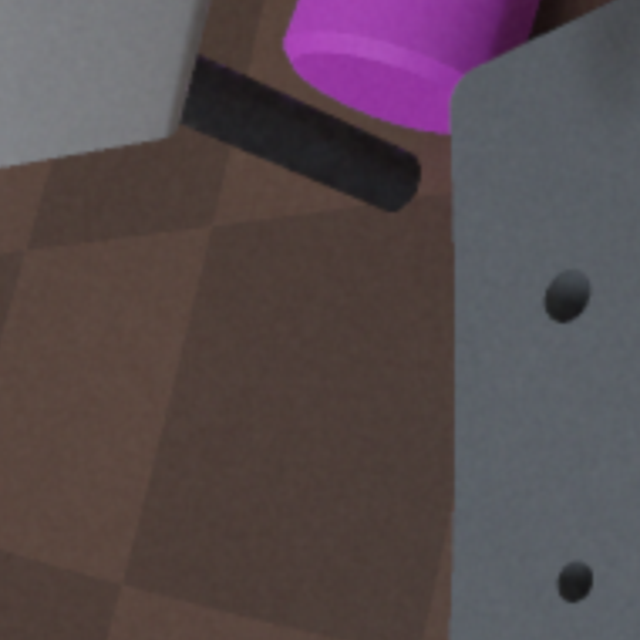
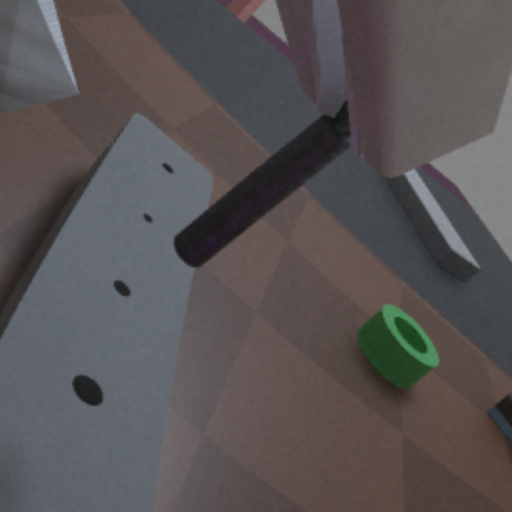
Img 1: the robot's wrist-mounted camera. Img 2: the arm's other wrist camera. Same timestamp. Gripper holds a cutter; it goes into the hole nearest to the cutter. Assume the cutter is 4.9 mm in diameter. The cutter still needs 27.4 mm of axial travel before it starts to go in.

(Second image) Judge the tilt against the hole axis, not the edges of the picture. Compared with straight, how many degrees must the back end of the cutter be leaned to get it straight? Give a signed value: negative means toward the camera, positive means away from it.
-2°
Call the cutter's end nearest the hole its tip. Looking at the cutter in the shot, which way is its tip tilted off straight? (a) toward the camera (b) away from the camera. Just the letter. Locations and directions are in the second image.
a
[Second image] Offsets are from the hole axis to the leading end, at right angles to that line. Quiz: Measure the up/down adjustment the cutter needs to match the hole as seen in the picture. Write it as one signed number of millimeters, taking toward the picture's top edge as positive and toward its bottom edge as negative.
-3 mm
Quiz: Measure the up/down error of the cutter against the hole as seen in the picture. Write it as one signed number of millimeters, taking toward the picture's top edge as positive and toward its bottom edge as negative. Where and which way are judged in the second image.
+3 mm
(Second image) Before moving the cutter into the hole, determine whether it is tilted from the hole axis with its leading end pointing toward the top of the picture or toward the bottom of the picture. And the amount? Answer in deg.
up, 6°
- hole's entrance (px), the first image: (567, 296)
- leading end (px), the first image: (402, 184)
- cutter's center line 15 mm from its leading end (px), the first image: (244, 113)
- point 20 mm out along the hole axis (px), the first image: (435, 220)
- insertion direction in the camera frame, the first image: [0.79, 0.39, 0.47]
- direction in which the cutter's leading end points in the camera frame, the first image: [0.85, 0.35, 0.39]
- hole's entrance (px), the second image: (88, 390)
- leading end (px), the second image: (185, 253)
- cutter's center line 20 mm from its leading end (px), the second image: (308, 153)
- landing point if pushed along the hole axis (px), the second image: (73, 376)
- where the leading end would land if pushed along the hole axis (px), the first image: (592, 295)
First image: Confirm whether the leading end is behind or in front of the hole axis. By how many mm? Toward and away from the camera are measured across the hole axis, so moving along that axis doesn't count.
in front, 2 mm
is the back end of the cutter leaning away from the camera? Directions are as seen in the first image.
yes
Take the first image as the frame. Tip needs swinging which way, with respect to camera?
Away from the camera.
